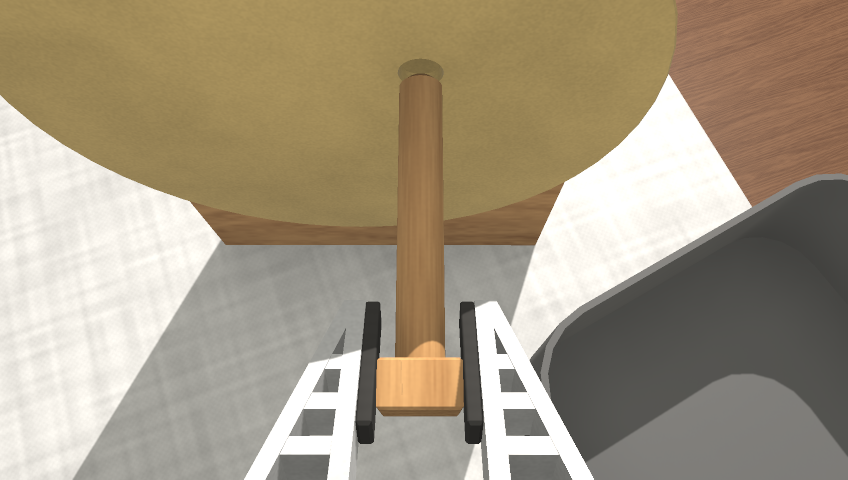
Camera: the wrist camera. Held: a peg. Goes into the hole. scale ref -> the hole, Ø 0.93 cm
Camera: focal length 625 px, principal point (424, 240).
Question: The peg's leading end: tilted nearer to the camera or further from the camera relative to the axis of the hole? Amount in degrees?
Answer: nearer, 1°
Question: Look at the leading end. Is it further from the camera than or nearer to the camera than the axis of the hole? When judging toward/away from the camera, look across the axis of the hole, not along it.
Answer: further
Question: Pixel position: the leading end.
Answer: (420, 81)
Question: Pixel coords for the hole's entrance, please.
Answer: (420, 73)
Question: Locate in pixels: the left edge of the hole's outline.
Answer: (397, 73)
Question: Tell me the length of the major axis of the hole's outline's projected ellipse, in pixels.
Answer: 46 px
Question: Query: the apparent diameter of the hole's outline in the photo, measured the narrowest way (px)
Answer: 28 px
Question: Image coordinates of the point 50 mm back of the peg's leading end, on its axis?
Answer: (420, 323)
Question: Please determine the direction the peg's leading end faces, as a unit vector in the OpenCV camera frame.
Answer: [0.00, -0.94, 0.35]
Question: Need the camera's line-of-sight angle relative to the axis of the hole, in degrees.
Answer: 54°
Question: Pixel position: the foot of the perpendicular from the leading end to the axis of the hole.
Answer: (420, 79)
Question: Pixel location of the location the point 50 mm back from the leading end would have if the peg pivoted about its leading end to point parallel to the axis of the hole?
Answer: (419, 321)
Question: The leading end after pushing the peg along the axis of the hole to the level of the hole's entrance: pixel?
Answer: (420, 76)
